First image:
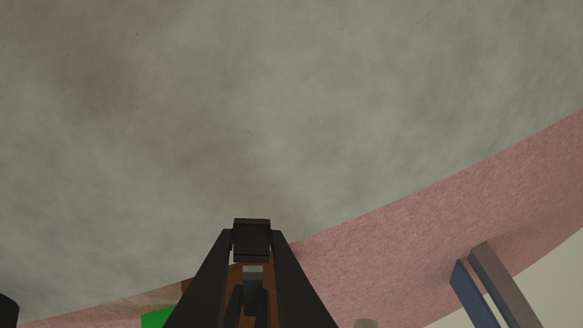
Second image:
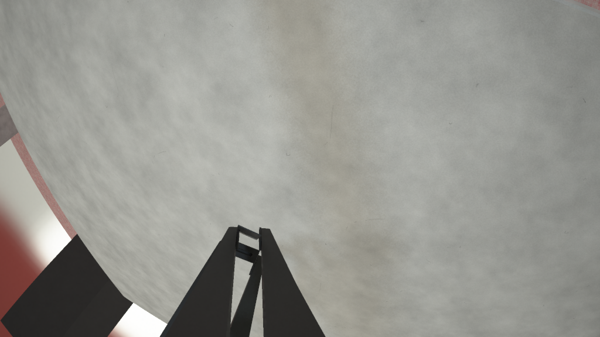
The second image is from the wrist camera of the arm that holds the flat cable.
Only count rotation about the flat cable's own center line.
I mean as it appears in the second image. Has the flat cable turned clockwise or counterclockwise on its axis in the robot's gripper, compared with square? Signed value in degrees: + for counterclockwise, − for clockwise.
-21.7
